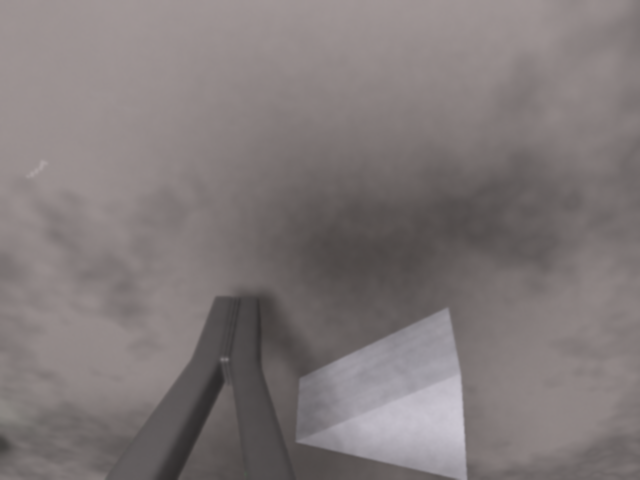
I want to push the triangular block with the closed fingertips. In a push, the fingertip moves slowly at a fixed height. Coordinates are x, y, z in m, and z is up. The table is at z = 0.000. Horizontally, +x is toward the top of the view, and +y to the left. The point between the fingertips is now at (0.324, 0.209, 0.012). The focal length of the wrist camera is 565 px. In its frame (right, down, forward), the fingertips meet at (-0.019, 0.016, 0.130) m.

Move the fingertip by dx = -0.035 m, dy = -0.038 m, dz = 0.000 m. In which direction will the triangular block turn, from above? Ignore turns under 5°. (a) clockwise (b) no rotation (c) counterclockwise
b

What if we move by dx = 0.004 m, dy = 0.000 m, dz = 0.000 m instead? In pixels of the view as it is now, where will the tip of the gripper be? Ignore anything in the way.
(236, 297)

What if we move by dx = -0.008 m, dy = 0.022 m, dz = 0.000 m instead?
(148, 331)

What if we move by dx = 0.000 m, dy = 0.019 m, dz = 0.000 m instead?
(154, 308)
